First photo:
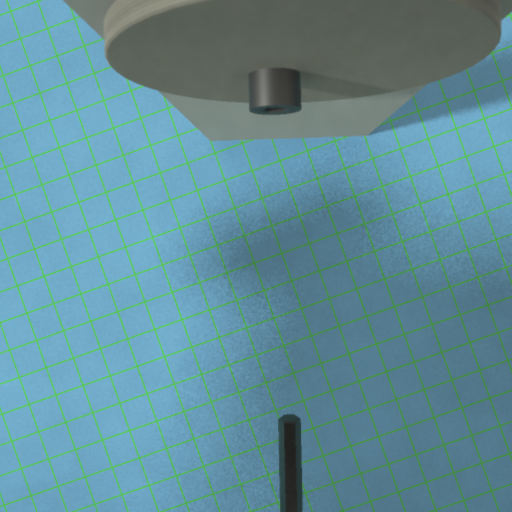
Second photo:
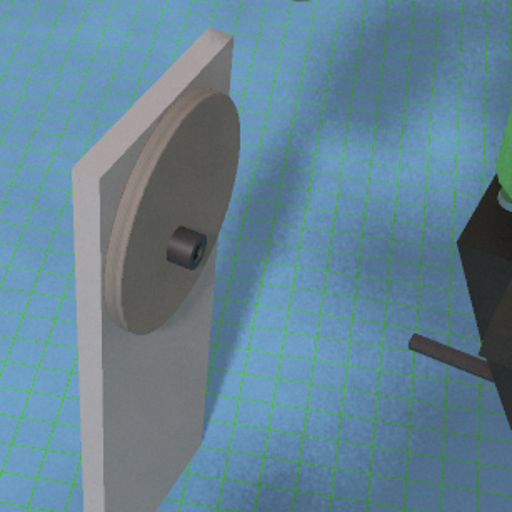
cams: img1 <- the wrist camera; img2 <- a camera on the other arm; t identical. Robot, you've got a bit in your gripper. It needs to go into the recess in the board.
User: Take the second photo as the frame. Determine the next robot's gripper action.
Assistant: Shift the bit 0.9 mm up in the image and 1.8 mm closer to the camera. Then guide it straight in.
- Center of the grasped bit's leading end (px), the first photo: [289, 417]
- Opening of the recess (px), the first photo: [275, 110]
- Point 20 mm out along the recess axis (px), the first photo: [279, 256]
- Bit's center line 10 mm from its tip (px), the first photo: [291, 488]
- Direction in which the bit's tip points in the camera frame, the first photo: [-0.02, -1.00, 0.00]
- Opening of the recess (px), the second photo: [198, 252]
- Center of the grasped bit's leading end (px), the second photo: [410, 340]
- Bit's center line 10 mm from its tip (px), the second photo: [463, 361]
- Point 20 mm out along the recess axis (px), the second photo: [295, 290]
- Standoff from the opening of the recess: 42.8 mm
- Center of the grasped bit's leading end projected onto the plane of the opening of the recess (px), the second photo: [199, 258]
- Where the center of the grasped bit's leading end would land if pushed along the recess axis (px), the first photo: [280, 112]

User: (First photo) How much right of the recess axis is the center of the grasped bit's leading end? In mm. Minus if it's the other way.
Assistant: 0.7

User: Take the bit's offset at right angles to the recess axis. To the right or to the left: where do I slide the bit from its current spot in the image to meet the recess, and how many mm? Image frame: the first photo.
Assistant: To the left, 0.7 mm
